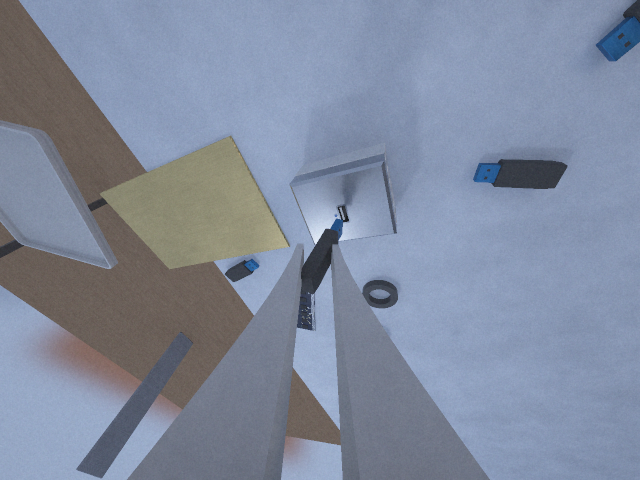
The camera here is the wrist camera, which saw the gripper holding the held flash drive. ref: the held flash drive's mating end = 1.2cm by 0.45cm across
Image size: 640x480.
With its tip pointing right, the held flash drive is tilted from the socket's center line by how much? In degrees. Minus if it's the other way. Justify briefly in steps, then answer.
Tip at (339, 225)
30 mm back along its center line: (320, 260)
If it were straight, that would be at (331, 256)
The difference has a component of 10.0 px left
At about 1.84 px/mm, that's 10.0 / 1.84 = 5.4 mm
Its tail end leans asin(5.4 / 30) = 10° that way, so its tip points right
=> +10

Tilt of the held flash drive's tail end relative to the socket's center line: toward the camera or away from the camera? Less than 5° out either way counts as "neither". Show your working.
Tip at (339, 225)
30 mm back along its center line: (320, 260)
If it were straight, that would be at (331, 256)
The difference has a component of 8.8 px away from the camera
At about 1.36 px/mm, that's 8.8 / 1.36 = 6.5 mm
Its tail end leans asin(6.5 / 30) = 13° that way, so its tip points toward the camera
=> away

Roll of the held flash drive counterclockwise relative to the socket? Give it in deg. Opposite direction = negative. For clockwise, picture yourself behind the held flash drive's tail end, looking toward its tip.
-19

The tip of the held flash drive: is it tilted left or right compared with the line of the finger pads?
right

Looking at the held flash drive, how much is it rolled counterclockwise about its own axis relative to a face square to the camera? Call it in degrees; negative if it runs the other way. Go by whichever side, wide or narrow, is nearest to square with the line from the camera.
+20

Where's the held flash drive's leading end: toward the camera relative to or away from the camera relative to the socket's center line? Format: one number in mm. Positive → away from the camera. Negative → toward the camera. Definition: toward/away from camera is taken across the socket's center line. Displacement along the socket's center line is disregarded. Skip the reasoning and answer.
+0.6

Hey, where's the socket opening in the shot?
(343, 214)

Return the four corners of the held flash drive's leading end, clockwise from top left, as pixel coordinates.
(336, 217), (343, 219), (342, 233), (336, 231)

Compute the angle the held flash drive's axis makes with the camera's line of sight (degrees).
48

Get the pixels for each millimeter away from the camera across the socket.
1.3

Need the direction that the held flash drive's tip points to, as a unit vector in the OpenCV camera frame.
[0.41, -0.68, 0.60]

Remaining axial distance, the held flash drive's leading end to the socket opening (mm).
13.9 mm

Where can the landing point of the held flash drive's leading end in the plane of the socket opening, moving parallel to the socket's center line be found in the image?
(342, 214)

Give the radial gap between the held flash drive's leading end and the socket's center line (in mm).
0.8
